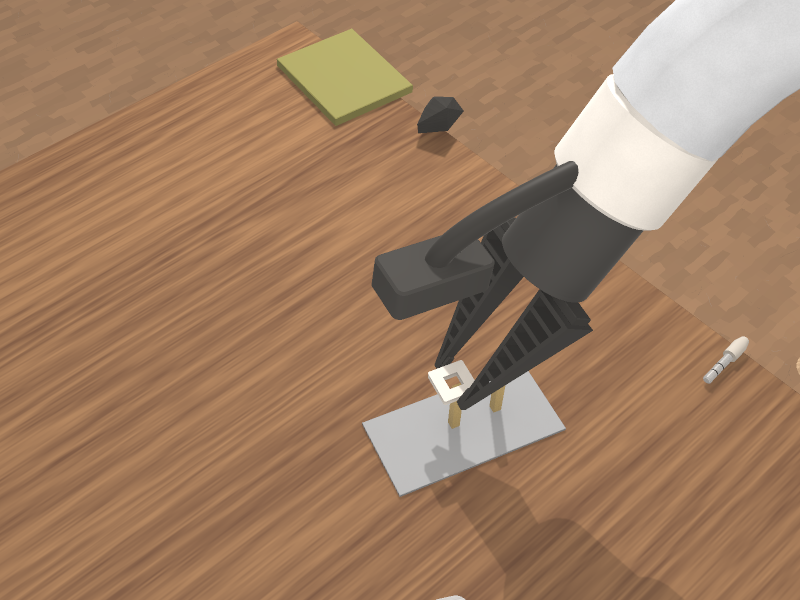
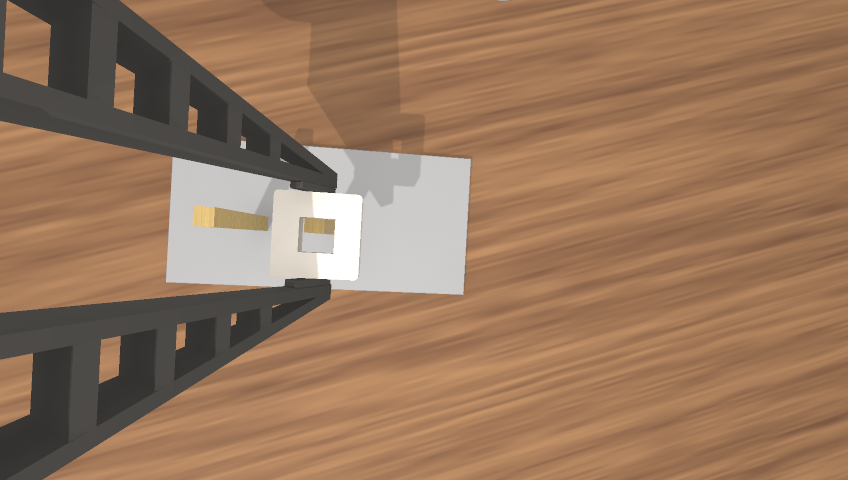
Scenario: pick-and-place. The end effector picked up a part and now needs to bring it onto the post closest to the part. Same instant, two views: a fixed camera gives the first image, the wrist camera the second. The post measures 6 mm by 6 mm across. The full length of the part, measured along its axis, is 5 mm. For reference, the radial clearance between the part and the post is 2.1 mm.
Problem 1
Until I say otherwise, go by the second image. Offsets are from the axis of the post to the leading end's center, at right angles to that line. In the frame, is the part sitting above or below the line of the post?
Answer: Below
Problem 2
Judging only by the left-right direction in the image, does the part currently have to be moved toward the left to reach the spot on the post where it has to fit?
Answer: Yes
